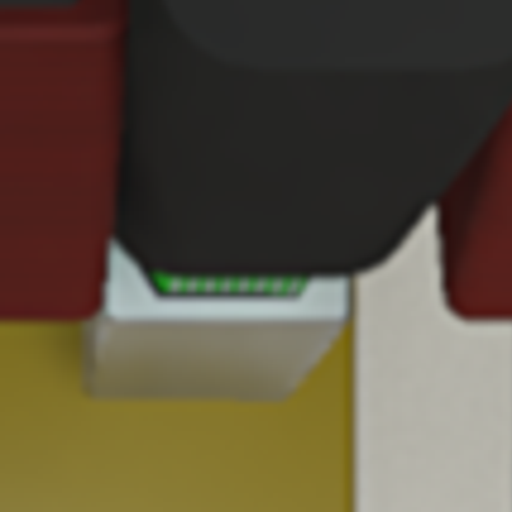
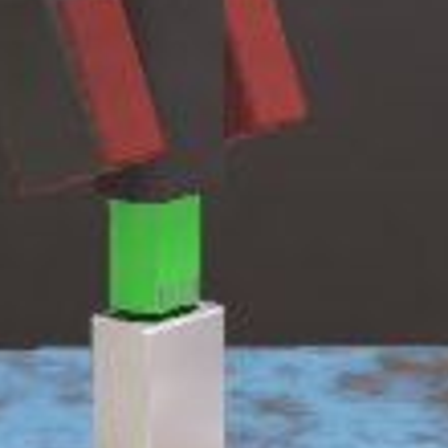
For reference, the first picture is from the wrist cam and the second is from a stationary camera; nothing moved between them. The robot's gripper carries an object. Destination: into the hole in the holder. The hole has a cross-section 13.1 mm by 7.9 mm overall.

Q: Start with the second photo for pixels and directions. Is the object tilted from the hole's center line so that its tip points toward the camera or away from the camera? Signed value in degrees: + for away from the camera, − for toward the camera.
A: 0
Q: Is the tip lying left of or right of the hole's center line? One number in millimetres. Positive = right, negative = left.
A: 0.2
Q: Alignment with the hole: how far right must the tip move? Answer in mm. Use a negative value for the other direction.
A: -0.2
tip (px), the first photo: (231, 237)
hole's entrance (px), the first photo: (227, 239)
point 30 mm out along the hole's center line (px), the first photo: (283, 110)
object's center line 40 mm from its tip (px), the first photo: (312, 47)
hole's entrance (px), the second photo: (158, 310)
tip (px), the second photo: (159, 303)
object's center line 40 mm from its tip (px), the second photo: (158, 19)
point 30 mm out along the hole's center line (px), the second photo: (157, 99)
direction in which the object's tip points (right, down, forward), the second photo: [0.02, 0.97, 0.25]
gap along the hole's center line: 1.1 mm
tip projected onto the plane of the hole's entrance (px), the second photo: (159, 310)
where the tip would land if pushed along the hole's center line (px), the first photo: (229, 241)
